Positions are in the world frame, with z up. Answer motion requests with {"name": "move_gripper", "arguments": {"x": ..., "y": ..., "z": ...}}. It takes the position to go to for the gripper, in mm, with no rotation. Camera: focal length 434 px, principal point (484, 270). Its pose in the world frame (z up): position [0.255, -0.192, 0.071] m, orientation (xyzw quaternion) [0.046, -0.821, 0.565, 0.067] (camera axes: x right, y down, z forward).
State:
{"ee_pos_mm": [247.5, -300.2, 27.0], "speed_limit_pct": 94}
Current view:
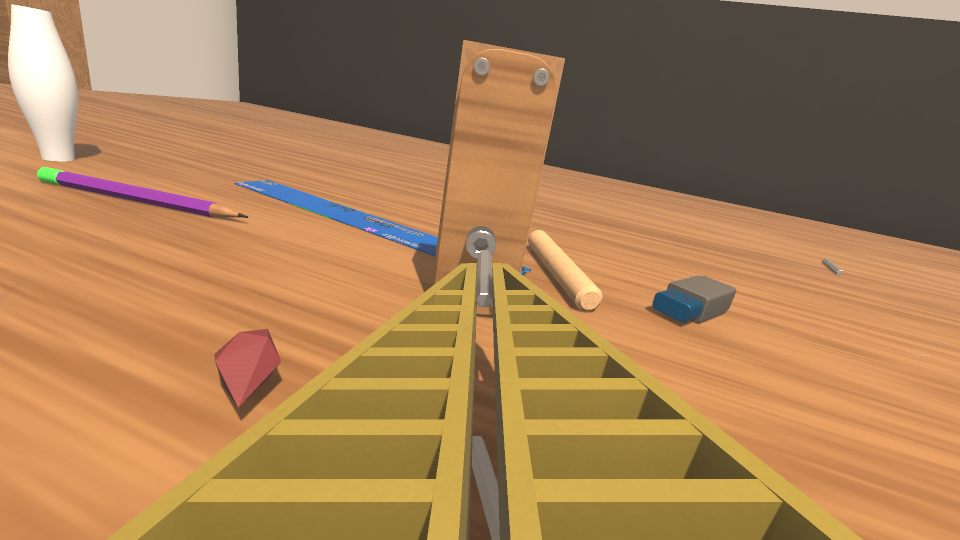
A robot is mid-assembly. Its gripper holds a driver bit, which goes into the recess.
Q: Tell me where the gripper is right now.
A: [247.5, -300.2, 27.0]
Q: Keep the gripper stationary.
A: {"name": "move_gripper", "arguments": {"x": 247.5, "y": -300.2, "z": 27.0}}
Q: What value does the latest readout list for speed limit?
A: 94%
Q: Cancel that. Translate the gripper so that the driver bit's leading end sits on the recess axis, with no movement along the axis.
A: {"name": "move_gripper", "arguments": {"x": 249.0, "y": -300.2, "z": 28.9}}
